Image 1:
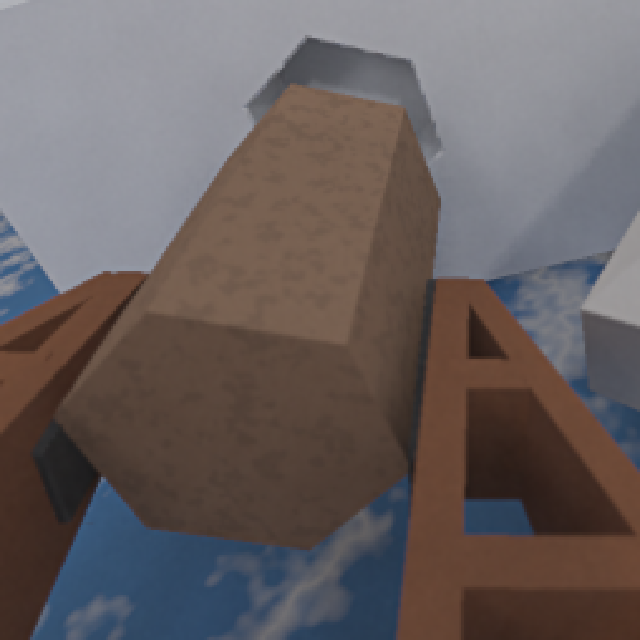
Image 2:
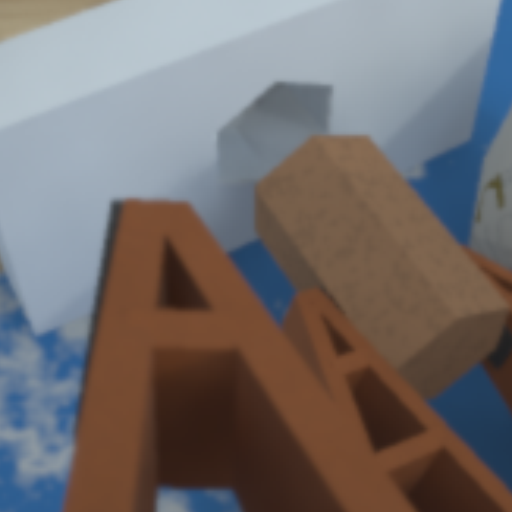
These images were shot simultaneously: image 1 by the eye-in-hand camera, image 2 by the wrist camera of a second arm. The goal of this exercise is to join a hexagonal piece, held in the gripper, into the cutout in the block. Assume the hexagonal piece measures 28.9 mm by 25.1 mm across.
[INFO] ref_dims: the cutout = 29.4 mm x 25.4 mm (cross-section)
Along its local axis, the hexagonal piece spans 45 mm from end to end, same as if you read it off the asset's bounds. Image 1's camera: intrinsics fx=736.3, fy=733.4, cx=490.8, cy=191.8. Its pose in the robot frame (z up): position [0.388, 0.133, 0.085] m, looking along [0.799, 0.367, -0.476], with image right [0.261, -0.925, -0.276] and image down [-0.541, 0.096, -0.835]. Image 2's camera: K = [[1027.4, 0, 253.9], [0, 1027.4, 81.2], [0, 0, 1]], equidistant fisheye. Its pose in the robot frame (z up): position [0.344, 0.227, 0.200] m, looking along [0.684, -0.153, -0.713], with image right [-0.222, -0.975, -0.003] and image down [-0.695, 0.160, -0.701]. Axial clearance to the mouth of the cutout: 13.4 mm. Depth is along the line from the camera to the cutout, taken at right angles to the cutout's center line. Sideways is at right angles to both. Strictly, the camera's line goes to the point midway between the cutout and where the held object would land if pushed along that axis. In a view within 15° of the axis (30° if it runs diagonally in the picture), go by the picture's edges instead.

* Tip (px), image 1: (336, 179)
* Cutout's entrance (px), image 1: (346, 130)
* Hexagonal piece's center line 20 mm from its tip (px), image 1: (304, 265)
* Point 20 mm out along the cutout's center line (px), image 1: (320, 195)
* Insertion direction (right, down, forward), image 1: [-0.01, -0.49, 0.87]
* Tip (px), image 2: (311, 183)
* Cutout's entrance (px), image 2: (275, 134)
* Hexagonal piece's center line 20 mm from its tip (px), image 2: (367, 257)
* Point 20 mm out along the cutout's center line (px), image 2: (327, 203)
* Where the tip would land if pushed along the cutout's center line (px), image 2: (276, 138)
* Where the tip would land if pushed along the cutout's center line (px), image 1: (351, 137)

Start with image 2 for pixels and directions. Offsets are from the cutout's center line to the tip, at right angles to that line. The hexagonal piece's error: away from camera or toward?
Away from the camera.

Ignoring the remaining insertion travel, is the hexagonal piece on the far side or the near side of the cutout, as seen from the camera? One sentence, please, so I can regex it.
It is on the far side.

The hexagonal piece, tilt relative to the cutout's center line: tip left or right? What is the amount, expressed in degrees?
0°
